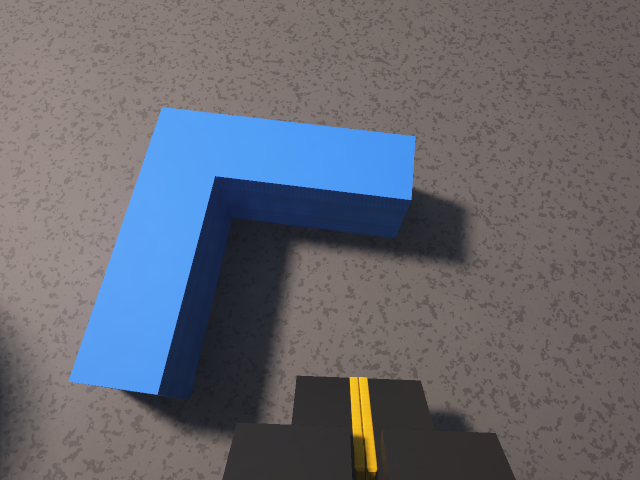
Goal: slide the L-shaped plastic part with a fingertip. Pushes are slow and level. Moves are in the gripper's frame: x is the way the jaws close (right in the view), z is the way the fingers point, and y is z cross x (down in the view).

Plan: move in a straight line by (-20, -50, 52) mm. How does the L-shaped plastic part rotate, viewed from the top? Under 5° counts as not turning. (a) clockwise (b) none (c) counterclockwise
c

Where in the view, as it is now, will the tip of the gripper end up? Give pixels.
(296, 166)

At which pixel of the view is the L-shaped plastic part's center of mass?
(235, 220)
